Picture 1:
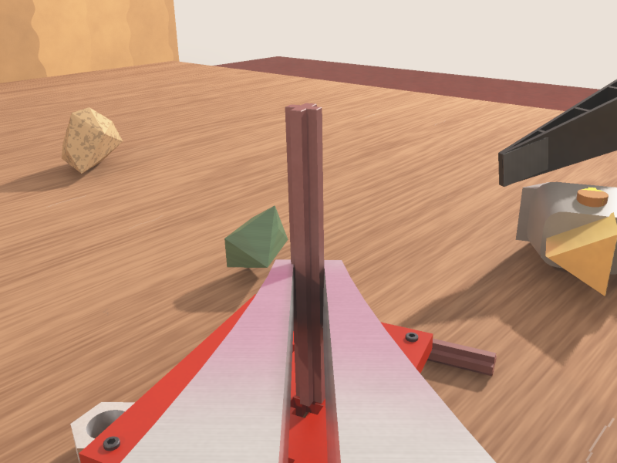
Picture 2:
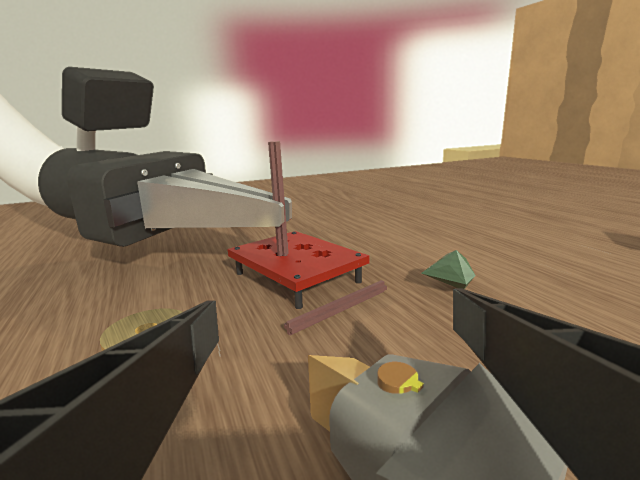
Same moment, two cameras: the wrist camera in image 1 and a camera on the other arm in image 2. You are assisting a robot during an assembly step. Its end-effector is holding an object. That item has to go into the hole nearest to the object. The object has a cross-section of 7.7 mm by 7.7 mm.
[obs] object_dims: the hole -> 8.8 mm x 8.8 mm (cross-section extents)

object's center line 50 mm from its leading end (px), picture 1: x=306, y=230
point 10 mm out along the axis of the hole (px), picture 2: x=279, y=240
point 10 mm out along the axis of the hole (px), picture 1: x=304, y=374
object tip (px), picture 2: x=283, y=254
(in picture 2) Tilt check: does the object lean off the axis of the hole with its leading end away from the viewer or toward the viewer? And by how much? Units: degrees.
toward, 1 degree
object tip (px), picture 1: x=310, y=396
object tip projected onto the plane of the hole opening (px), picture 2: x=283, y=255
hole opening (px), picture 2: x=280, y=253
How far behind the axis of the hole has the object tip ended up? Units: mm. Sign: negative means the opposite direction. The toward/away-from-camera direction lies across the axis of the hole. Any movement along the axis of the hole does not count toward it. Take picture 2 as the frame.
-3
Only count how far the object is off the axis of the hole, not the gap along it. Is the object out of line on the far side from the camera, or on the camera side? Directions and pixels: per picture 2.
On the camera side, 3 mm.
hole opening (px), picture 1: x=305, y=405
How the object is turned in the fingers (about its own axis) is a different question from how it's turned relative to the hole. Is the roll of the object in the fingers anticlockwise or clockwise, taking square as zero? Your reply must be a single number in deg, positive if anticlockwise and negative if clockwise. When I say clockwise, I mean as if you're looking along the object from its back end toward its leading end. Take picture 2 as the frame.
-26
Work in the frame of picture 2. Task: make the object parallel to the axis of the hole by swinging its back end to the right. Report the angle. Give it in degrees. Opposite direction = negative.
+1
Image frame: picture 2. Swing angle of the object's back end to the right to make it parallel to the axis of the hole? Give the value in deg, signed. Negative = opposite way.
+1
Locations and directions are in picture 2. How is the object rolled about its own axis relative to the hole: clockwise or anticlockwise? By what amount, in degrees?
clockwise, 1 degree
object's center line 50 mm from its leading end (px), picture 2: x=277, y=186
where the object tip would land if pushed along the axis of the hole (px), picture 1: x=311, y=397
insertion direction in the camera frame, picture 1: [0.01, 0.92, 0.39]
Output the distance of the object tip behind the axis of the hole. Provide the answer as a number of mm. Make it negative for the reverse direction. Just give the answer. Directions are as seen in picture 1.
+3
